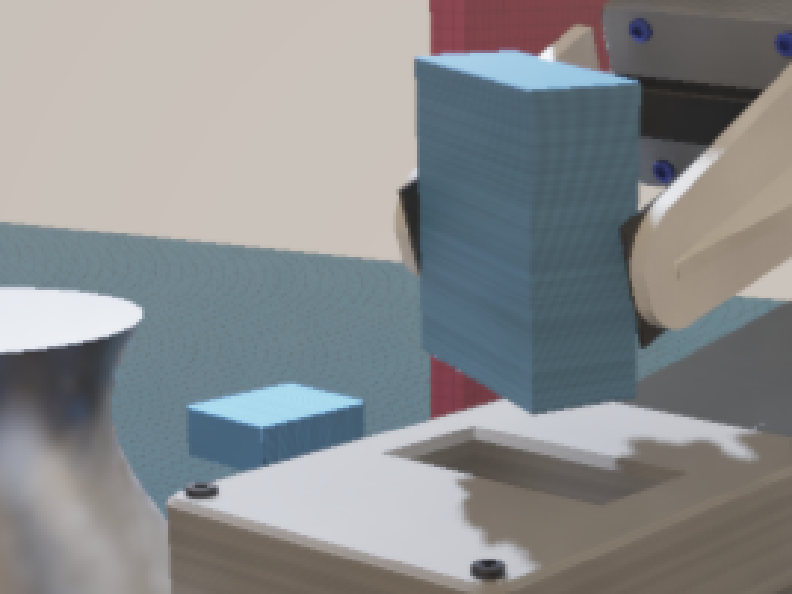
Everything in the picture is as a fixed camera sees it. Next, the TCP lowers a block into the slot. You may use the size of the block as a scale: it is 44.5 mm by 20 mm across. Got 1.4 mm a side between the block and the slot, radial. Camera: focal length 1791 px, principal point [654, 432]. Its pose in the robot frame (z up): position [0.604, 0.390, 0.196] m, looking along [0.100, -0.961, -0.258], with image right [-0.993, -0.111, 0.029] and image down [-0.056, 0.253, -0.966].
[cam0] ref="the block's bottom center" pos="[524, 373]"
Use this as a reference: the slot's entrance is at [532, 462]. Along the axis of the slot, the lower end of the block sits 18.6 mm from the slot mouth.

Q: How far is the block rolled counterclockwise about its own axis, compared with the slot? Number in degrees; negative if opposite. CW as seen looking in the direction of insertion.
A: -24.1
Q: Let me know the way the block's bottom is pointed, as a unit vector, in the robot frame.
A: [0.00, -0.07, -1.00]
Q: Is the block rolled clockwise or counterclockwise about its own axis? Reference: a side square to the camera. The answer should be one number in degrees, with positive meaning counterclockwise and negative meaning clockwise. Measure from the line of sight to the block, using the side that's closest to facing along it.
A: 26.9
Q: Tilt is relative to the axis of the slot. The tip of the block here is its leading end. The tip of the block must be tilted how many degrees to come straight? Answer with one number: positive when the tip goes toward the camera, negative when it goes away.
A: +3.7°
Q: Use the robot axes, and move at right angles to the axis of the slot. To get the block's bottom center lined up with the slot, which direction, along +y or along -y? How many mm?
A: 7.4 mm -y
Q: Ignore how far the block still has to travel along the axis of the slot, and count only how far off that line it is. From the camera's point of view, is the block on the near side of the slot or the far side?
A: The near side.
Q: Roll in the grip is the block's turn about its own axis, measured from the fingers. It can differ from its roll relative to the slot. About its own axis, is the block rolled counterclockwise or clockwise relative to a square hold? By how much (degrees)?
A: 24.1° clockwise
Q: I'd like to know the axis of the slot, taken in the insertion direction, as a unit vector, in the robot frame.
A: [0.00, 0.00, -1.00]
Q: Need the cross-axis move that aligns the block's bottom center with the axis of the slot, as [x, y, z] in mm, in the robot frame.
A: [-0.4, -7.4, 0.0]
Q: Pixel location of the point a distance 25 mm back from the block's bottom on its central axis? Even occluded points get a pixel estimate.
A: [523, 235]
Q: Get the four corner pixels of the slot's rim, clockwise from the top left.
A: [395, 452], [474, 429], [673, 473], [598, 501]
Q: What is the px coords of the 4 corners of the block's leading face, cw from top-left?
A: [421, 349], [517, 336], [636, 398], [531, 416]
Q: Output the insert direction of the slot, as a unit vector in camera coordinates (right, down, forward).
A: [-0.03, 0.97, 0.26]
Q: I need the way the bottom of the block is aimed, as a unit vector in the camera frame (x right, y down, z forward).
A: [-0.02, 0.95, 0.32]
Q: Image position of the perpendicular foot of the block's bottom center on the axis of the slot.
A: [533, 364]
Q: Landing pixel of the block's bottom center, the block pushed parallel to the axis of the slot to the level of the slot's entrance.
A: [523, 473]
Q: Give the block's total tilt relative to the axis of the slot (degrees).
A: 3.8
